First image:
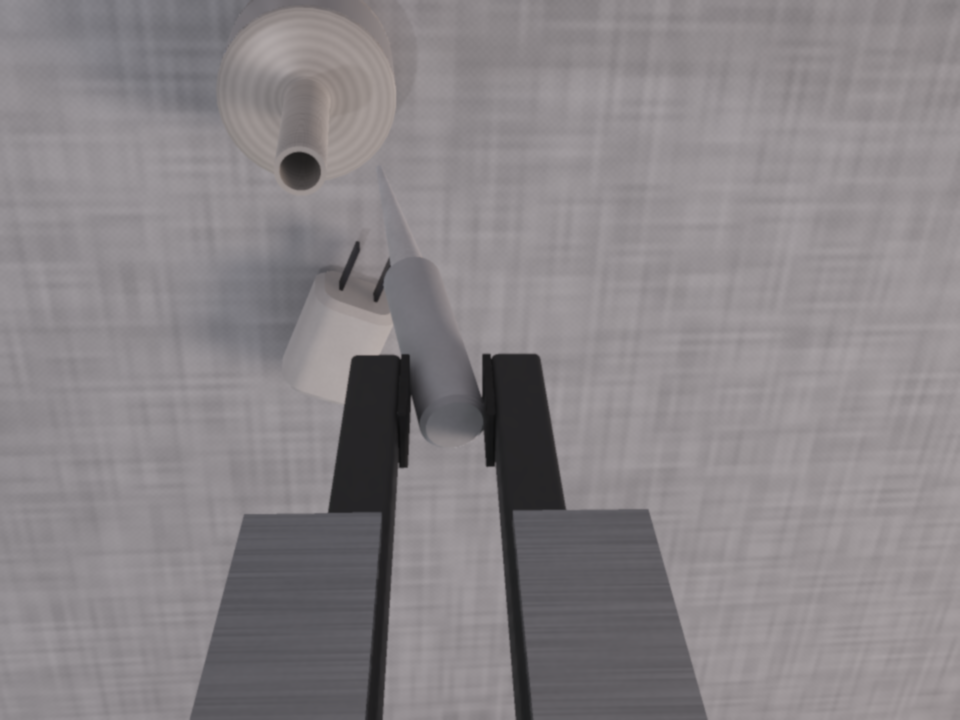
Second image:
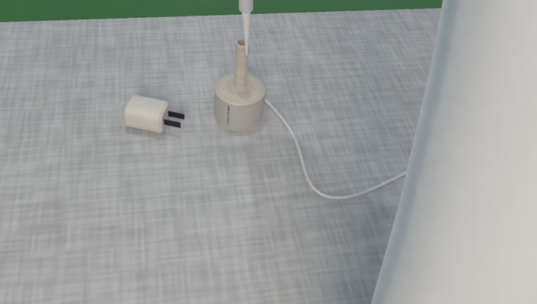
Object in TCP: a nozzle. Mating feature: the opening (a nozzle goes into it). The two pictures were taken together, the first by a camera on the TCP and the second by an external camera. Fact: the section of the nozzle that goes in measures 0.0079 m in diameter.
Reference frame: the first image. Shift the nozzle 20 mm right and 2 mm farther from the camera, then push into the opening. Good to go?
No. That move goes the wrong way. Swing the nozzle's back end 6° left and 4° closer to the camera, pivoting on its leading end. Move the nozzle 20 mm left and 2 mm farther from the camera. Then guide it straight in.
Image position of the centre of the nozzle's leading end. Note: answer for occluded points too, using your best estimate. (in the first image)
[379, 168]
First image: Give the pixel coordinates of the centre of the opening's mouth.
[300, 171]
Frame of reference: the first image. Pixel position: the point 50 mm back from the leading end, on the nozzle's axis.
[409, 272]
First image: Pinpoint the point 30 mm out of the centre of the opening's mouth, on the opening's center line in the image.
[295, 221]
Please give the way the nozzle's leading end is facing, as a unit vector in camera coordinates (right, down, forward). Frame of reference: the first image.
[-0.20, -0.58, 0.79]
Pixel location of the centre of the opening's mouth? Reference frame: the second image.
[242, 42]
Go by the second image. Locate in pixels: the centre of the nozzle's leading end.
[246, 54]
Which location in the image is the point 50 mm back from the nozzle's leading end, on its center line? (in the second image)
[246, 11]
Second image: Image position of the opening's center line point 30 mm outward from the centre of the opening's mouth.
[244, 15]
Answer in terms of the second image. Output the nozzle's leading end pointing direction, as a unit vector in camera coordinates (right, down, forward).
[-0.02, 0.59, 0.80]
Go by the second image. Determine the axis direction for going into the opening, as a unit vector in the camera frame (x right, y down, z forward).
[-0.08, 0.68, 0.73]
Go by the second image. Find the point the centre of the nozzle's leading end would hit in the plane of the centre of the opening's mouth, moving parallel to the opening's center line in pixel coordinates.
[246, 55]
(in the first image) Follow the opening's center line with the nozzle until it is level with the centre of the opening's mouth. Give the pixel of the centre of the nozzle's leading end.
[379, 167]
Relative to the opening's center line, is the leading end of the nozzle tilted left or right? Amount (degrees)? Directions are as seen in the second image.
right, 3°
